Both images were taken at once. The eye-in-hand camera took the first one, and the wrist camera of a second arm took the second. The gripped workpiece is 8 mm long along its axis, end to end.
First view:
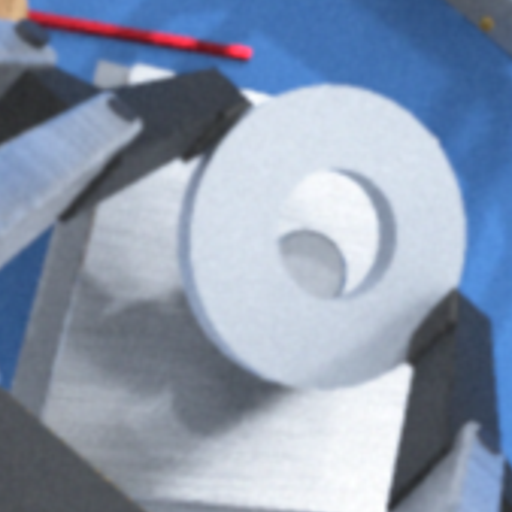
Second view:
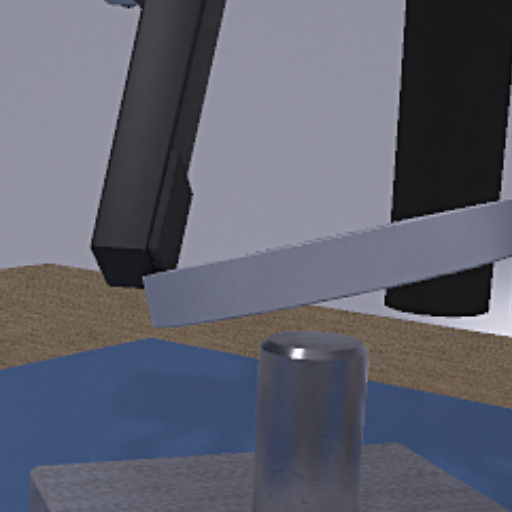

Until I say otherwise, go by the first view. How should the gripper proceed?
Swing the gripped workpiece's tail end 10° left and 12° up in the image, pivoting on its leading end. Move the gripped workpiece 4.9 mm down in the image. Then slide it straight on.
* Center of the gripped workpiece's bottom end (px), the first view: (321,235)
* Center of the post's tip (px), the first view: (308,269)
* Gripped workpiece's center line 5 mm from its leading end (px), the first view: (332,234)
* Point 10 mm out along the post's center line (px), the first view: (322,258)
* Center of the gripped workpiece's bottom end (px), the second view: (334,288)
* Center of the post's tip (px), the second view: (314,340)
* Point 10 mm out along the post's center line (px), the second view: (318,278)
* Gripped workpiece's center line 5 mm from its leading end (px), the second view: (328,256)
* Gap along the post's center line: 9.2 mm
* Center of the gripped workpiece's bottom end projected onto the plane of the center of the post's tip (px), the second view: (330,346)
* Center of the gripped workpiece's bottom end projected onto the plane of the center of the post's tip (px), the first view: (308,246)
